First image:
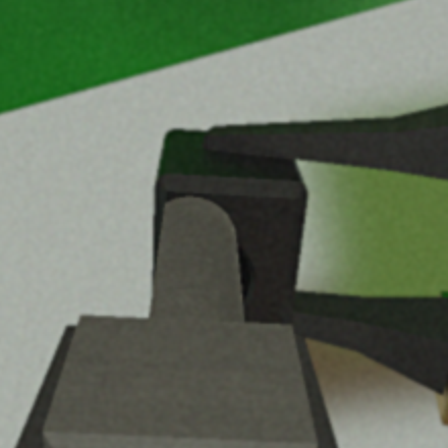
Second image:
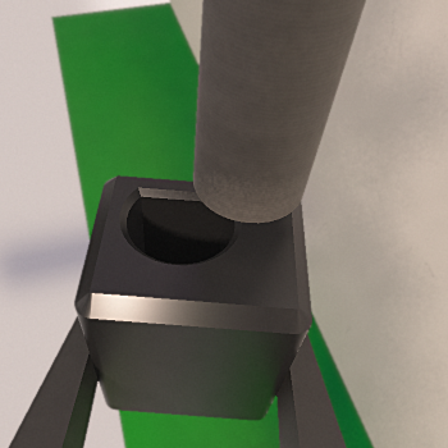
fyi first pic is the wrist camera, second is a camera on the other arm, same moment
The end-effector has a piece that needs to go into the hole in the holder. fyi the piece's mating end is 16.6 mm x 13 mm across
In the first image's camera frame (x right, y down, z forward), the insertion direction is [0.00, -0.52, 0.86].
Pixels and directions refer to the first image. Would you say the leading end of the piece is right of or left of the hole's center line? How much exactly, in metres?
Left, 0.0033 m
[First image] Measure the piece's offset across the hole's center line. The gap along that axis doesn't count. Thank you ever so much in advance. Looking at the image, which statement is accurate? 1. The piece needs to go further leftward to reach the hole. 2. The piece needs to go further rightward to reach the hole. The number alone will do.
2
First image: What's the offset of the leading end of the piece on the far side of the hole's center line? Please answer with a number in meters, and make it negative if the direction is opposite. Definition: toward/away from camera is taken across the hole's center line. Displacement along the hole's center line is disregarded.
-0.0099
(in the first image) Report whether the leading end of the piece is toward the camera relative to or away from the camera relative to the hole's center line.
Toward
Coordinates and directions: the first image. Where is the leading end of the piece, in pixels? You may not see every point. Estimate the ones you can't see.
(190, 239)
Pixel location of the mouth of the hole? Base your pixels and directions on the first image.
(207, 281)
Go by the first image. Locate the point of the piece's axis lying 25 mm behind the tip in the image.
(187, 300)
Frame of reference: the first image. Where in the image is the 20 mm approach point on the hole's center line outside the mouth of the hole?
(207, 330)
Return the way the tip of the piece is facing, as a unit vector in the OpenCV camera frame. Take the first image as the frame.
[0.00, -0.52, 0.86]
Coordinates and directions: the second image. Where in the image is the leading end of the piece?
(247, 187)
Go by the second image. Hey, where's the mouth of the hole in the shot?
(181, 217)
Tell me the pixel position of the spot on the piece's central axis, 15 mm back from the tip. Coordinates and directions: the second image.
(264, 93)
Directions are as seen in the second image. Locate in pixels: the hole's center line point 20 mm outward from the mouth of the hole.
(184, 95)
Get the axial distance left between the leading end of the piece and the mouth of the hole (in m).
0.0038 m
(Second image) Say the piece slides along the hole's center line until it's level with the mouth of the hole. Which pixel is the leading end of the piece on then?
(244, 205)
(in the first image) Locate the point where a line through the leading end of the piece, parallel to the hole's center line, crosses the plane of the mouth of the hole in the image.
(190, 232)
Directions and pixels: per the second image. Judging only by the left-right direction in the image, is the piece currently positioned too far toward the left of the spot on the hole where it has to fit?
No
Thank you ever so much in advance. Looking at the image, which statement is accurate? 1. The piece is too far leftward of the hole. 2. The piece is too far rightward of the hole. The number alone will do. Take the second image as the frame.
2
